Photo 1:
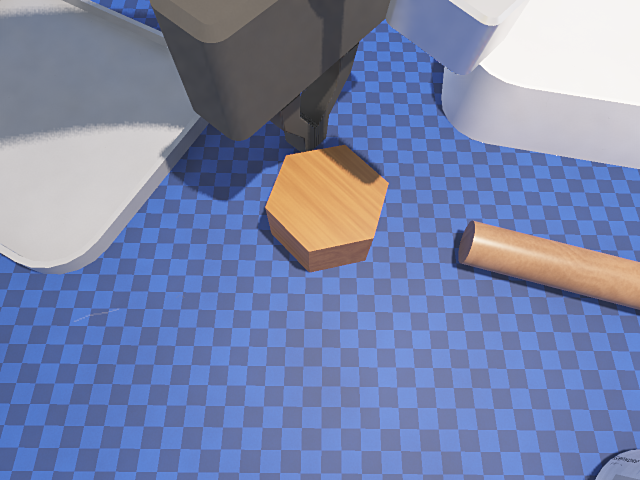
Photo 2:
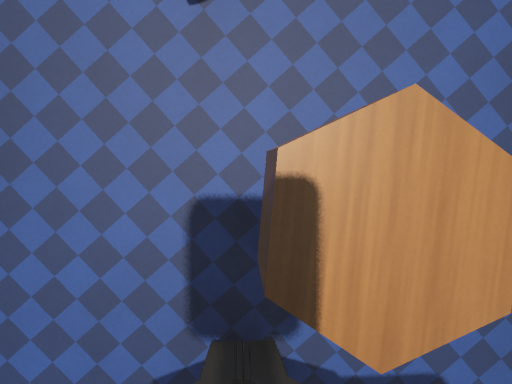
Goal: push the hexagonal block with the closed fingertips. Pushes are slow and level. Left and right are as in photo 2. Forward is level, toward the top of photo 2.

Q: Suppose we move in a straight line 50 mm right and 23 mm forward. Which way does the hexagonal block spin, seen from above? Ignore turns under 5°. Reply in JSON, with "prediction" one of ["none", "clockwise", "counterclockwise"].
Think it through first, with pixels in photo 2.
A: The push goes from (243, 369) to (389, 300).
In photo 2, it goes mostly right.
The center of mass is at (372, 221). Projected to the push's height, it's at (357, 214).
The push's line passes below the center of mass.
Pushing right, below the center of mass, turns it counterclockwise.
Answer: {"prediction": "counterclockwise"}

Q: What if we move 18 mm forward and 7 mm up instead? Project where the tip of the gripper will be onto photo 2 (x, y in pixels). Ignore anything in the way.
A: (243, 328)
